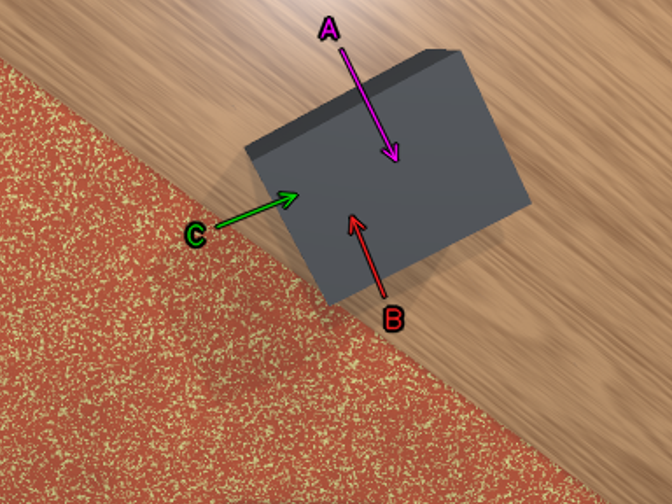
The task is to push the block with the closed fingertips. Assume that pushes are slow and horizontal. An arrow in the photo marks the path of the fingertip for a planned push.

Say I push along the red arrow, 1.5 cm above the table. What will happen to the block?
It slides, and turns clockwise by about 20° (seen from above).
